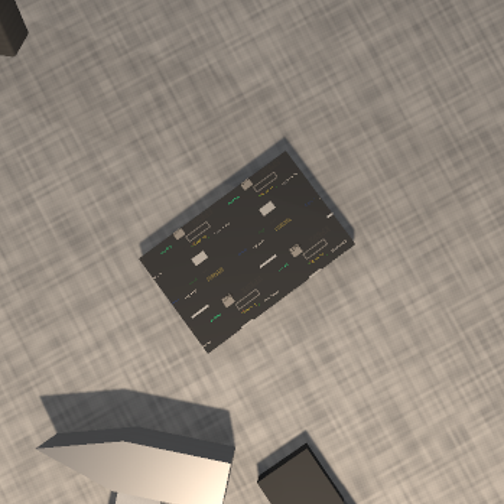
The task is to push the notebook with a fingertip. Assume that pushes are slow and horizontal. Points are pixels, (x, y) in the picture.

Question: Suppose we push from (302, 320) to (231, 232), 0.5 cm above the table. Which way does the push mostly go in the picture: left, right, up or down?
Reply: up

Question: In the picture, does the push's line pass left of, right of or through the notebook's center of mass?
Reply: Through it

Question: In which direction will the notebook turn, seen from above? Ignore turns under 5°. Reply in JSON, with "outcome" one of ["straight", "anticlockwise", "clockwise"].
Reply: {"outcome": "straight"}
